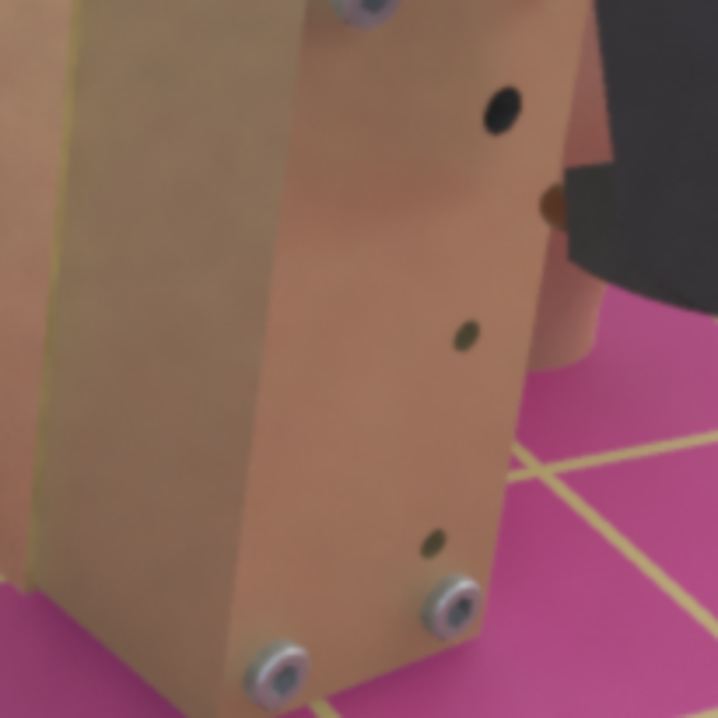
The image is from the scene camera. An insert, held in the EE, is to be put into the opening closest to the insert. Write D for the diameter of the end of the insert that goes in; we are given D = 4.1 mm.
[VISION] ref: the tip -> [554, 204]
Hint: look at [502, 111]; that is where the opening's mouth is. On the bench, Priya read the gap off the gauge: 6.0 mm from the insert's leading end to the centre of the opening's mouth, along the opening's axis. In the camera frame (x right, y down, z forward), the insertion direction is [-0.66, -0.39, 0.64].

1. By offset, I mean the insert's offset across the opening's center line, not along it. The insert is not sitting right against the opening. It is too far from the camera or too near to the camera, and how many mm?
Too far from the camera, by 4.6 mm.

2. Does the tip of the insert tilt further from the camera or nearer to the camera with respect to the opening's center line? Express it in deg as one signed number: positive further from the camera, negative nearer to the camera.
+19

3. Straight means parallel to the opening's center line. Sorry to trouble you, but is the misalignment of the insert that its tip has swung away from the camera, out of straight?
Yes

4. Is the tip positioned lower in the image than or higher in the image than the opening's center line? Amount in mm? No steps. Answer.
lower, 4.9 mm

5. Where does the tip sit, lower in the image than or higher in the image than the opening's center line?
lower

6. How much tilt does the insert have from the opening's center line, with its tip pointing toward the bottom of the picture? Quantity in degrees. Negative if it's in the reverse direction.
+11

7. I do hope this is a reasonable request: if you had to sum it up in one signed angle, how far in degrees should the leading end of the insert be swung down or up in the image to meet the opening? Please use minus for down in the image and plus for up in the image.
+11°
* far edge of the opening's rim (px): [517, 119]
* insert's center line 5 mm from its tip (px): [587, 210]
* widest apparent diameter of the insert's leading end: 37 px
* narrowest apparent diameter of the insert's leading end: 30 px
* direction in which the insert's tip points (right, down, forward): [-0.52, -0.11, 0.85]
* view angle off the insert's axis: 35°
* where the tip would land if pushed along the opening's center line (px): [505, 177]
